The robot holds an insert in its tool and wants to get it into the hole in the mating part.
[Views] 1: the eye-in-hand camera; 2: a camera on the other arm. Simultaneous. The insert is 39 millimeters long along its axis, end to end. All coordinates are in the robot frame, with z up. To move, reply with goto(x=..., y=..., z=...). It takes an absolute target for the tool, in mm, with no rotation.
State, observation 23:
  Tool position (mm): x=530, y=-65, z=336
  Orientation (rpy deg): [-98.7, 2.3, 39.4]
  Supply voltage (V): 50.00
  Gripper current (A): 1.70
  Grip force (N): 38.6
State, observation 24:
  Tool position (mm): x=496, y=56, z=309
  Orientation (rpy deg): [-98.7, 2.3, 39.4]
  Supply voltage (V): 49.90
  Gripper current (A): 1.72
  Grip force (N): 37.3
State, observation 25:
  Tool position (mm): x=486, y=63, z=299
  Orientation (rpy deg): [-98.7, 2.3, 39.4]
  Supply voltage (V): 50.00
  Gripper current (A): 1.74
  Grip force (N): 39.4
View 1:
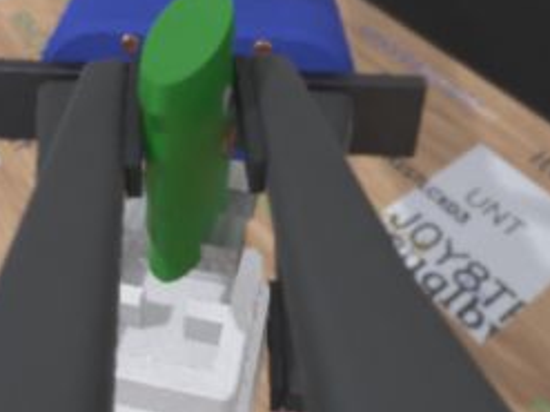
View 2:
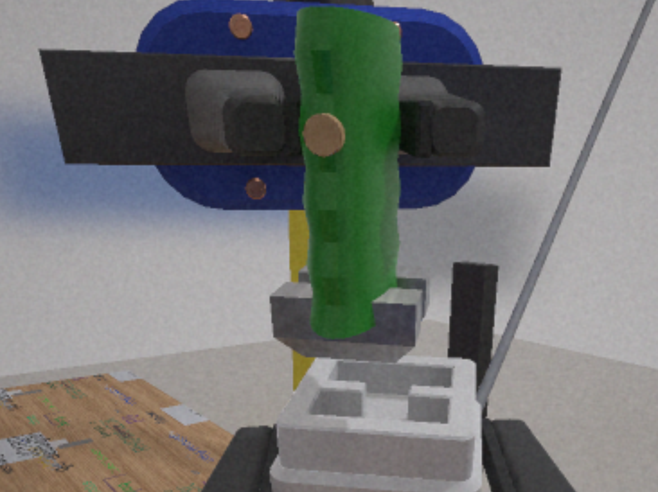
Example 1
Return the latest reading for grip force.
39.4 N
